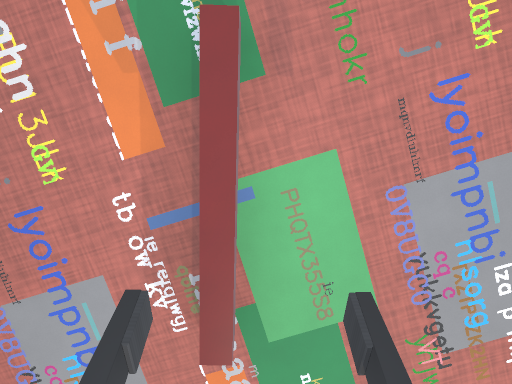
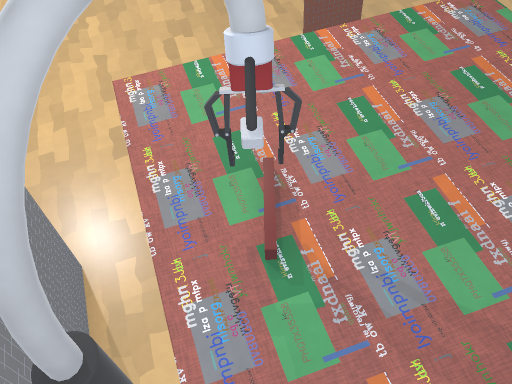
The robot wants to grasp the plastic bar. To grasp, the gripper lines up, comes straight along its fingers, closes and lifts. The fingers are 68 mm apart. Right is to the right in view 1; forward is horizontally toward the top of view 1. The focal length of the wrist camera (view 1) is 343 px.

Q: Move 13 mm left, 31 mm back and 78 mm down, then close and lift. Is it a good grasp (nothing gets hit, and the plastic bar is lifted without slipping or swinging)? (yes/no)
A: yes
